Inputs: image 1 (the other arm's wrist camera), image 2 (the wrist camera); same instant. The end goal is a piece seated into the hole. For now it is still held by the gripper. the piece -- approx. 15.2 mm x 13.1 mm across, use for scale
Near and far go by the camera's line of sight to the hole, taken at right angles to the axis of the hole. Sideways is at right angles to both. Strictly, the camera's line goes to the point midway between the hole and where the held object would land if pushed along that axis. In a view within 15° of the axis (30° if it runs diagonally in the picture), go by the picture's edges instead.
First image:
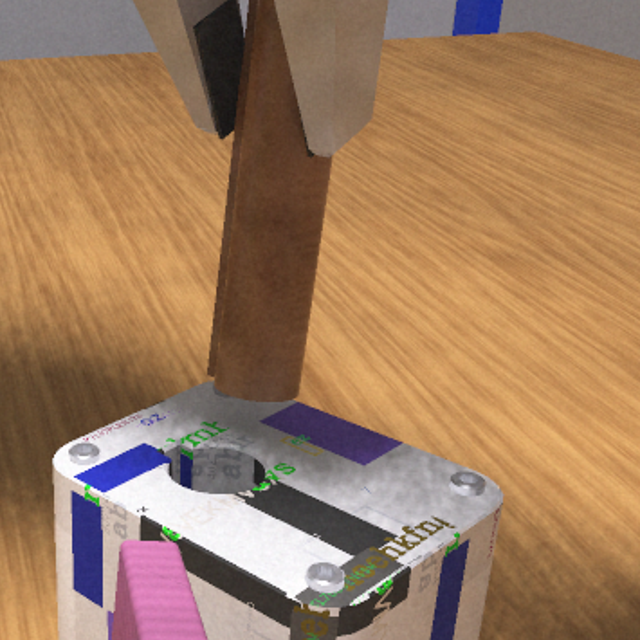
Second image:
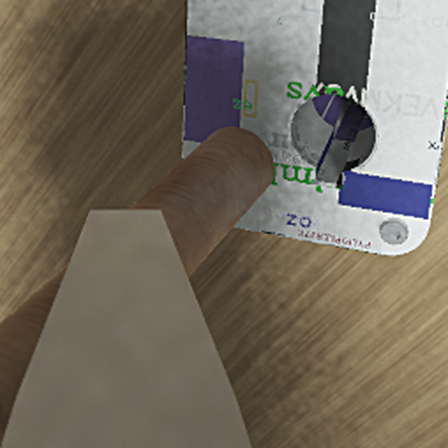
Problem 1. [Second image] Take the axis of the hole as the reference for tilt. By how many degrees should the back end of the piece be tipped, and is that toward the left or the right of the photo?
7°, toward the right.
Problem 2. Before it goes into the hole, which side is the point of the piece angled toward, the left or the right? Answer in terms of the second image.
It's angled toward the right.
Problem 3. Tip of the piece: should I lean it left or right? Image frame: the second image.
Left.
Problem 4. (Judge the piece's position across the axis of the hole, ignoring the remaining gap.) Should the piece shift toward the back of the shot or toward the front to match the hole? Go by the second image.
Toward the front
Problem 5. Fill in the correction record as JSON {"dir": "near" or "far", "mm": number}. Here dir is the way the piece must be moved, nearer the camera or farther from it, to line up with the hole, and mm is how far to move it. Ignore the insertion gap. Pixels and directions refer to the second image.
{"dir": "near", "mm": 9.7}
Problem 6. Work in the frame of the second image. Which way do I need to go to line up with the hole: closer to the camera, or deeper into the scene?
Closer to the camera.
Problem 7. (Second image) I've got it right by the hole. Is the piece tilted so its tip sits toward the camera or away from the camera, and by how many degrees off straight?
Tip toward the camera, 5°
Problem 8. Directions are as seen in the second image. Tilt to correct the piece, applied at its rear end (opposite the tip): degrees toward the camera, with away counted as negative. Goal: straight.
5°
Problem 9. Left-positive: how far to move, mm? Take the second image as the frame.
-11.4 mm
